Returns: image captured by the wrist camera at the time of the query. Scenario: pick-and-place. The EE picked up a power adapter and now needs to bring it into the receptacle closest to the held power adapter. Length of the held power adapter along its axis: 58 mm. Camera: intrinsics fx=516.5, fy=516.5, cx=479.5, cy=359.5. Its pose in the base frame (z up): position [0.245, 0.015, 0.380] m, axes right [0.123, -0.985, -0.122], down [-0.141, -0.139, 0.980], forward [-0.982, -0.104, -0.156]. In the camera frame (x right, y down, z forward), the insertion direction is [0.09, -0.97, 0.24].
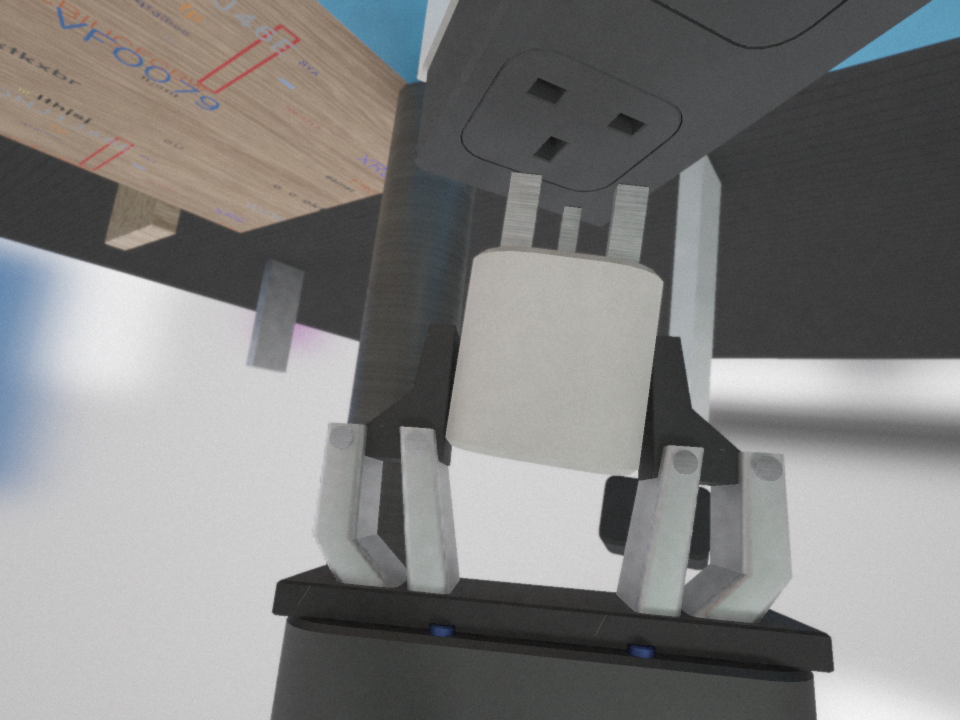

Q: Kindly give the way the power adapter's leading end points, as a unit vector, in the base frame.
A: [0.09, -0.02, -1.00]

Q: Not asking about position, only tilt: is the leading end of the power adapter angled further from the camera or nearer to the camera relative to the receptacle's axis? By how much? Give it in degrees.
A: nearer, 9°

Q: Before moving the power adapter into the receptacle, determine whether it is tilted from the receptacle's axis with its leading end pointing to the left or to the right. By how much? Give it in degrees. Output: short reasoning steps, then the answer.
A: Leading end at (574, 199)
50 mm back along its center line: (543, 416)
If it were straight, that would be at (563, 416)
The difference has a component of 21.0 px to the left
At about 4.72 px/mm, that's 21.0 / 4.72 = 4.4 mm
Its back end leans asin(4.4 / 50) = 5° that way, so its leading end points to the right
=> right, 5°

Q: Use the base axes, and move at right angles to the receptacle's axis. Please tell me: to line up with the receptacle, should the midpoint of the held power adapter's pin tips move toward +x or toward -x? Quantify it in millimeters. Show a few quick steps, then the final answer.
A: Move to the right ≈ -3.0 mm, along [0.26, -0.96, -0.04]
Move further from the camera ≈ 5.0 mm, along [-0.96, -0.27, 0.07]
x: -3.0 × 0.26 + 5.0 × -0.96 = -5.6 mm
=> -x, 5.6 mm

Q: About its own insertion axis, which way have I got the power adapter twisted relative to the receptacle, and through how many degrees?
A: Counterclockwise, through 27 degrees.

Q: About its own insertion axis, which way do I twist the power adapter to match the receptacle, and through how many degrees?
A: Clockwise, through 27 degrees.

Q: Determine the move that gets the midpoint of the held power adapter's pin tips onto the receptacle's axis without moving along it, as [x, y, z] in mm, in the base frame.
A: [-5.5, 1.5, 0.5]

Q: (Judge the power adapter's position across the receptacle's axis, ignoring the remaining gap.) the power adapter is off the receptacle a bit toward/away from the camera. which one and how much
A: toward, 5.0 mm

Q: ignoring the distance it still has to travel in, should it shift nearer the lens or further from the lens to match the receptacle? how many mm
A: further from the lens, 5.0 mm

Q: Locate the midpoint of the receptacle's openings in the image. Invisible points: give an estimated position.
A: (565, 133)

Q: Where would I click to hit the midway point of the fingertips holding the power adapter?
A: (550, 340)

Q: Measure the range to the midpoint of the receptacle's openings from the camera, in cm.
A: 14.2 cm

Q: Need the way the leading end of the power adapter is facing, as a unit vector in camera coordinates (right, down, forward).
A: [0.15, -0.99, 0.07]

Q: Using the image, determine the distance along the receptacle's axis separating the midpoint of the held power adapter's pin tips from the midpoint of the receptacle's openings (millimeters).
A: 21.2 mm

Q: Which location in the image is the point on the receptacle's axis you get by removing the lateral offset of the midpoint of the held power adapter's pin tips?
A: (561, 210)

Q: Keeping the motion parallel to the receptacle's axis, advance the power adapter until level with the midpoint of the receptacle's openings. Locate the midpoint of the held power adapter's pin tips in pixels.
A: (578, 119)
